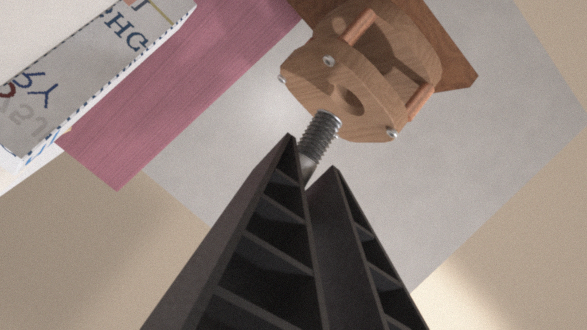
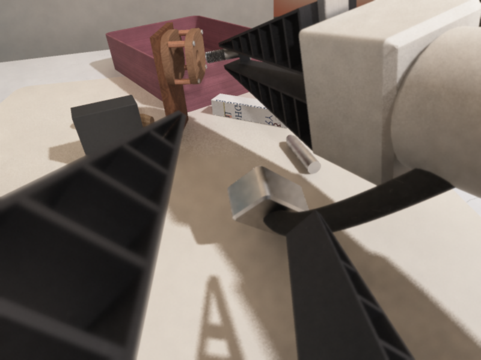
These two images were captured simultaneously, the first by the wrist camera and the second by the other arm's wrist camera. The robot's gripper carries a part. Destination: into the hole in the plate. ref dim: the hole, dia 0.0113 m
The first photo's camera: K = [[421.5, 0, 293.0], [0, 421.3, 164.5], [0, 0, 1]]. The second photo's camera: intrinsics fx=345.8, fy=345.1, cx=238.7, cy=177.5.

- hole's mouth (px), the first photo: x=345, y=100
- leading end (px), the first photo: x=330, y=116
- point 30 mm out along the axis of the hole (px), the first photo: x=289, y=167
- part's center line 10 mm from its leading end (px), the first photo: x=315, y=141
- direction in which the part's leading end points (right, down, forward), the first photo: [0.51, -0.84, 0.18]
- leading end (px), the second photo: x=206, y=58
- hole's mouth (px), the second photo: x=198, y=59
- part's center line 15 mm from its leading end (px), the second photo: x=223, y=54
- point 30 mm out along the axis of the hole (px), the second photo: x=232, y=57
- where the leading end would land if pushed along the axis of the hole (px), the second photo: x=198, y=58
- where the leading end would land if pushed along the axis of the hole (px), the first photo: x=343, y=100
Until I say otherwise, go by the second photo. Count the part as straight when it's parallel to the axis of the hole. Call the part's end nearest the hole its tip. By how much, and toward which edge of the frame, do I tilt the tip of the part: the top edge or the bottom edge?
9° toward the top edge
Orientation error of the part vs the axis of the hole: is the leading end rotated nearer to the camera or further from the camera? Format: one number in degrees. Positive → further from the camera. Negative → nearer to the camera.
3
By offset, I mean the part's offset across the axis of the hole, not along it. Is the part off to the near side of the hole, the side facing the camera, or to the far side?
far
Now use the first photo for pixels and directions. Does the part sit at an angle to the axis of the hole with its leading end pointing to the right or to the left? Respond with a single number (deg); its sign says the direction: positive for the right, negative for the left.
-8
